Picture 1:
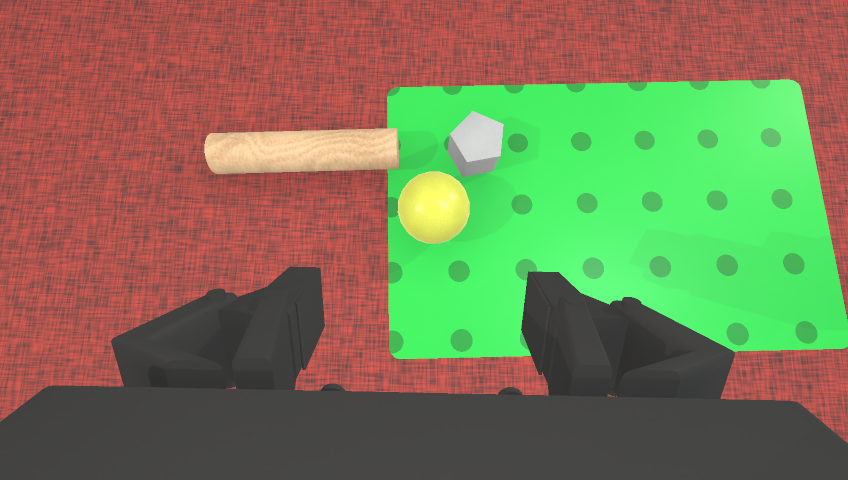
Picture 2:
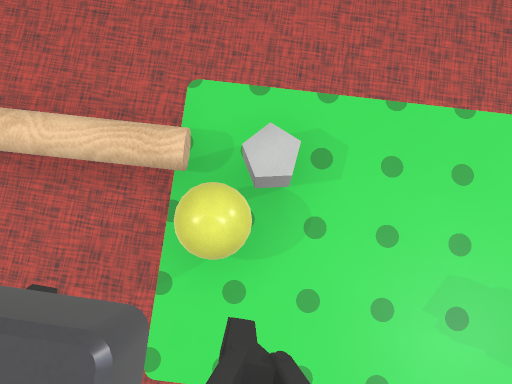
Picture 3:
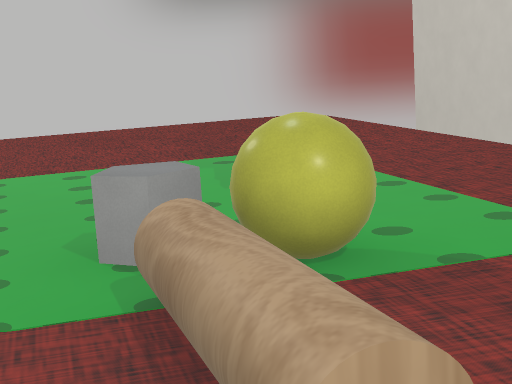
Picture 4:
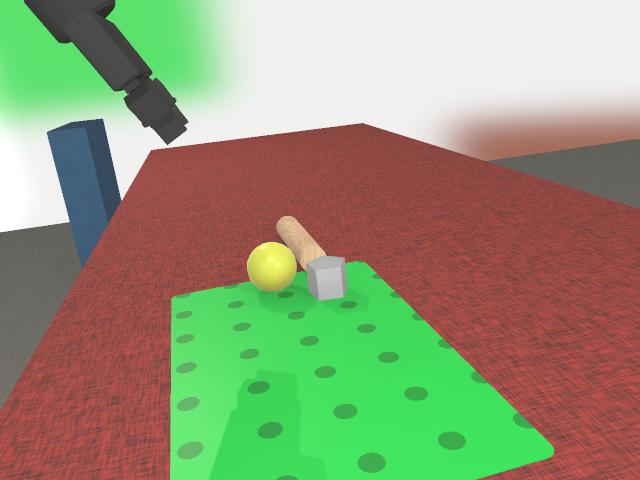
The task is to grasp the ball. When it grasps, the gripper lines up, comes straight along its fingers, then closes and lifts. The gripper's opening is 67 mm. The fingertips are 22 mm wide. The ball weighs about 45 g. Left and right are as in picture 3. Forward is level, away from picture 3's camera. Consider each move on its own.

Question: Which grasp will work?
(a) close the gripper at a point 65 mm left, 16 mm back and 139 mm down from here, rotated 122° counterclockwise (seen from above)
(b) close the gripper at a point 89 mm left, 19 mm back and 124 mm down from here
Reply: (a)
